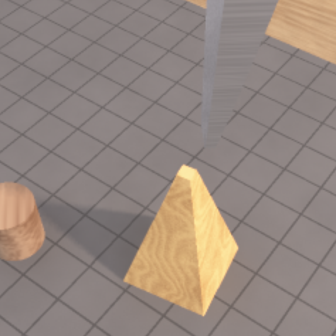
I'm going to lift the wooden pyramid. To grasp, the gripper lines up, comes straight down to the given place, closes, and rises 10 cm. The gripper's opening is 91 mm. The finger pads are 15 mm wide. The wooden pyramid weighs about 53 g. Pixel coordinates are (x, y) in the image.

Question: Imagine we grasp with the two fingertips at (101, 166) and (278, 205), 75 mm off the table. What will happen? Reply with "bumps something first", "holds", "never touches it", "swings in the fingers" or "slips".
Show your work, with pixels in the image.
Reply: Way in: clear.
The fingers overlap it by 8 mm from their tips.
Width at the pads: 13 mm
Once gripped, the pads press on it about 15° from head-on.
Weight: about 53 g
Center of mass: (183, 241), 0 mm horizontally from the middle of where it's gripped
The pads can hold that.
Answer: holds
